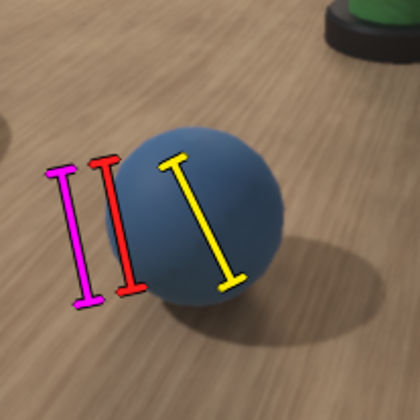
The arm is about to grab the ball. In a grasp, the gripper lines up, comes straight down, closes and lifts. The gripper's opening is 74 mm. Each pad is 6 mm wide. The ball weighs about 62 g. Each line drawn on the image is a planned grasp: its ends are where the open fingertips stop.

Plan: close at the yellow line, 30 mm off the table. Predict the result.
It's held firmly, and lifts cleanly.
